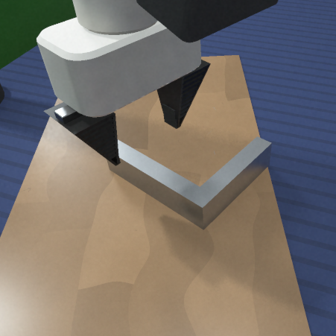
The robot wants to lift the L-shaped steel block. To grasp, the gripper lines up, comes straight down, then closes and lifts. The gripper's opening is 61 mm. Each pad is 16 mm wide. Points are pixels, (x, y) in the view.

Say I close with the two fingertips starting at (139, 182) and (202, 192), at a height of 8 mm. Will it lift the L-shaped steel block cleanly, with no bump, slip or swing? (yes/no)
no
